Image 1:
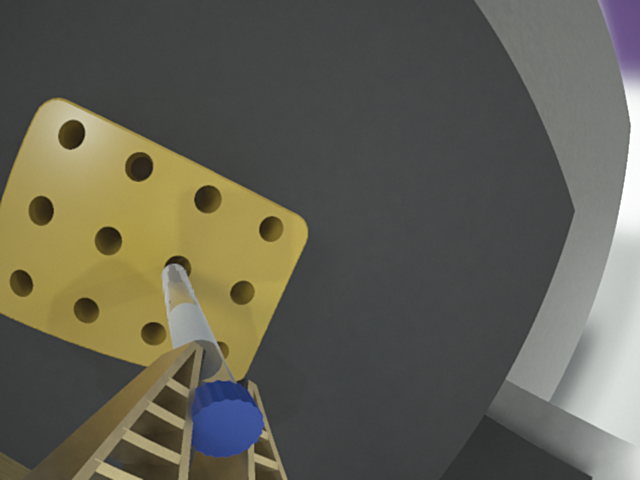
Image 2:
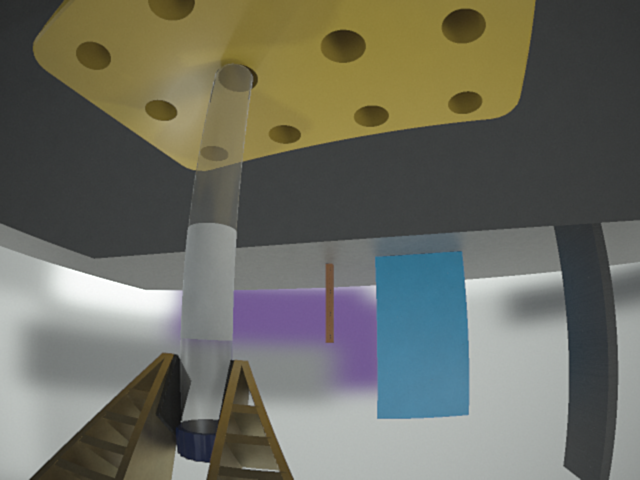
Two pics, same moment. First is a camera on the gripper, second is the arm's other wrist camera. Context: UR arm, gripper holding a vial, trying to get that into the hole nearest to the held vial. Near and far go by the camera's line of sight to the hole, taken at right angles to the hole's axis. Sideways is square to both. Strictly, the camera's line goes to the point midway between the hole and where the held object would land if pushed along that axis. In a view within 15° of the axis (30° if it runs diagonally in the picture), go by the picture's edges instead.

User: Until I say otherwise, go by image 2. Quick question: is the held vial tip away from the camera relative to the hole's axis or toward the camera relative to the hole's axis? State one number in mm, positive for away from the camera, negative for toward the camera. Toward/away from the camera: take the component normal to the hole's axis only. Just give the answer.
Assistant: -2.8
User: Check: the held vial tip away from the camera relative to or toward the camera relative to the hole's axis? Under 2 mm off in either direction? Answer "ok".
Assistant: Toward
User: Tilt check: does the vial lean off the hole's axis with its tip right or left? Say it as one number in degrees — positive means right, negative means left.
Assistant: -1
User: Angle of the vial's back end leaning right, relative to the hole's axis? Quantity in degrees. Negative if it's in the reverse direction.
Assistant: 1
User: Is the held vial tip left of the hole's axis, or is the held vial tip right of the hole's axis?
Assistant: Left
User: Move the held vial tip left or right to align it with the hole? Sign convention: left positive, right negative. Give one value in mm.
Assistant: -1.3
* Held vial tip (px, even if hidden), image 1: (173,276)
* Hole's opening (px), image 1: (177,269)
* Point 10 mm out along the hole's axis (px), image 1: (180,276)
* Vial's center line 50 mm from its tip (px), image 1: (187,324)
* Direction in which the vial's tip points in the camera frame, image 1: [-0.48, -0.19, 0.85]
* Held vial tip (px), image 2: (234,75)
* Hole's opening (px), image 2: (238,78)
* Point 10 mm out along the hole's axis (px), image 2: (233,103)
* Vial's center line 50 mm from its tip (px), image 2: (211,243)
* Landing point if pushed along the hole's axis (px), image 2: (235,71)
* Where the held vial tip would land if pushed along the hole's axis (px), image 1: (173,274)
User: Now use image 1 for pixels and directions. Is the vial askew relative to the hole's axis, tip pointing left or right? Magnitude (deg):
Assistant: 0°
